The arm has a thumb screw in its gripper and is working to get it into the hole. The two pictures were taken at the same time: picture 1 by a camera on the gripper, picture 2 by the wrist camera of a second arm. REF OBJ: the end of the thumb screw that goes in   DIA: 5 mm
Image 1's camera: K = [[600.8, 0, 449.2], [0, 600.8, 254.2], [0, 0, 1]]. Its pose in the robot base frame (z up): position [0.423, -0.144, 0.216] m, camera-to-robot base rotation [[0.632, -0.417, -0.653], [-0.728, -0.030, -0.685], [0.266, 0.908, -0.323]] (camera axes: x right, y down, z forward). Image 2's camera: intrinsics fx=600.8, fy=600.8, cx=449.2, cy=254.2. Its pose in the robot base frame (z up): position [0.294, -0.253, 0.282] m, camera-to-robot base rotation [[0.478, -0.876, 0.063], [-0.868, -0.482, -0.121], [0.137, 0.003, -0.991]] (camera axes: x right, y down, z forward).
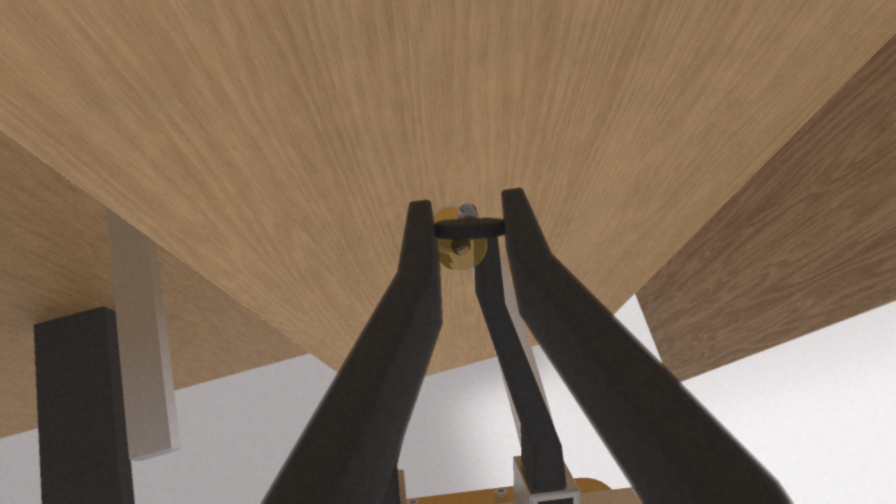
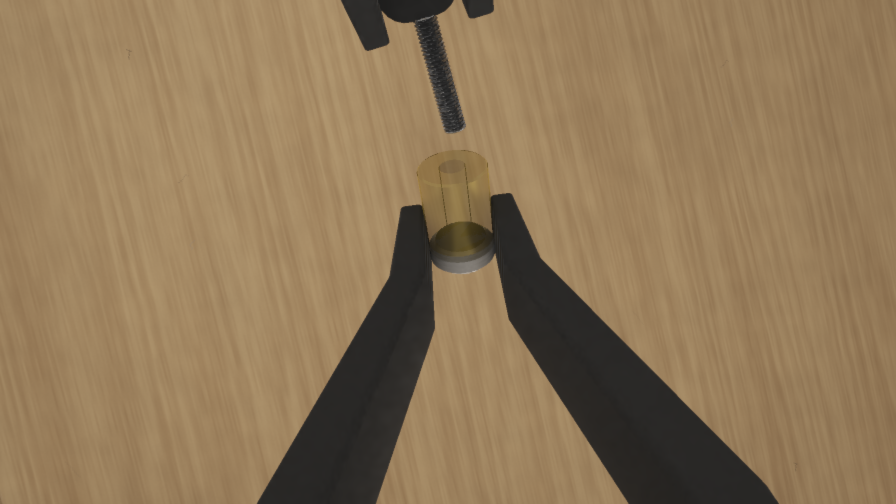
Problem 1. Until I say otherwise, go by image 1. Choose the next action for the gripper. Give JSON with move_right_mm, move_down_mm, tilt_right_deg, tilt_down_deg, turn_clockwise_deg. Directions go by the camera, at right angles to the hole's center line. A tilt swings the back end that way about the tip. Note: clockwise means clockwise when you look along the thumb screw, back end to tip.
{"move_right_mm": -1.3, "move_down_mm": 10.0, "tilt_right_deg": 8, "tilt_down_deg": 5, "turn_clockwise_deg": 0}
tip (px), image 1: [467, 212]
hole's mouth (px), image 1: [461, 245]
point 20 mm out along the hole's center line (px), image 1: [473, 266]
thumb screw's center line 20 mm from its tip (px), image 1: [469, 222]
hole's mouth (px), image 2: [451, 166]
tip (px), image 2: [455, 129]
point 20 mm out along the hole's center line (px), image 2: [439, 71]
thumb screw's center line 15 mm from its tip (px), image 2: [436, 60]
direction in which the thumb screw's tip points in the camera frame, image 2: [0.26, 0.81, 0.53]
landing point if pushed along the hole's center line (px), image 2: [456, 142]
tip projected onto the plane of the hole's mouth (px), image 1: [465, 209]
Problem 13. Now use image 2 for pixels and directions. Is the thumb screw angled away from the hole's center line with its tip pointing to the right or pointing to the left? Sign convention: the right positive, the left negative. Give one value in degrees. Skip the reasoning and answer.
+8
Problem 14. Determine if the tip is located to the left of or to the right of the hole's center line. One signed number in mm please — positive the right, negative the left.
+1.6
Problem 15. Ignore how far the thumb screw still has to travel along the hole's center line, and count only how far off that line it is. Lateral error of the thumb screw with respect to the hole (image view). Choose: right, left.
Right
